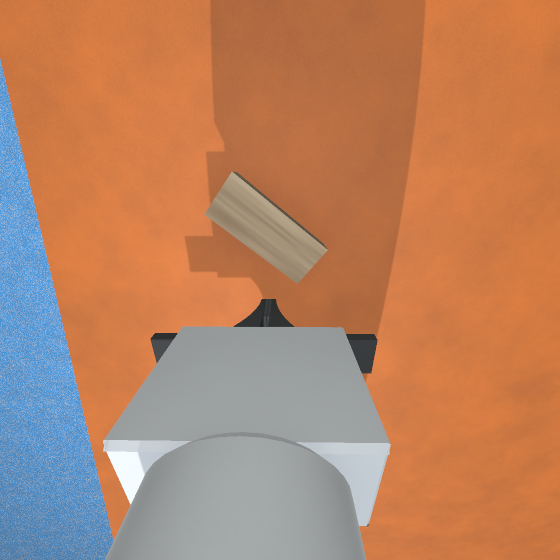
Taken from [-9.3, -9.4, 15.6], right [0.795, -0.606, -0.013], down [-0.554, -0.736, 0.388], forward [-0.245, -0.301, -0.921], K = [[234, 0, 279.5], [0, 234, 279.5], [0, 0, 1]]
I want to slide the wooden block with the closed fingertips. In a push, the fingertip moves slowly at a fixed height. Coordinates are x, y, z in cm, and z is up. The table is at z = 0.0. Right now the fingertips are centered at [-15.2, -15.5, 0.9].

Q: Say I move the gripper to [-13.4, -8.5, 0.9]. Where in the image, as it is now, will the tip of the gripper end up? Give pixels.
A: [220, 213]

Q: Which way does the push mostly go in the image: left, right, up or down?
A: up

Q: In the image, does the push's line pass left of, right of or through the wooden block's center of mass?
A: Left of it

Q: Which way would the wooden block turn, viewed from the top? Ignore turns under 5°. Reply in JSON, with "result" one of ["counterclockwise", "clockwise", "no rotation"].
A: {"result": "clockwise"}

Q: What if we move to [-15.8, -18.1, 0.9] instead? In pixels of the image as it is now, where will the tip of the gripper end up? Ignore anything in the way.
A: [284, 337]

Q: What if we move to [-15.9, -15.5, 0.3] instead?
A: [261, 309]

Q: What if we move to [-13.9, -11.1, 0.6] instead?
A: [242, 249]

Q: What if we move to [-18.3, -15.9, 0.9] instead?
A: [240, 334]

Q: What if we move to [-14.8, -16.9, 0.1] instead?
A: [285, 313]
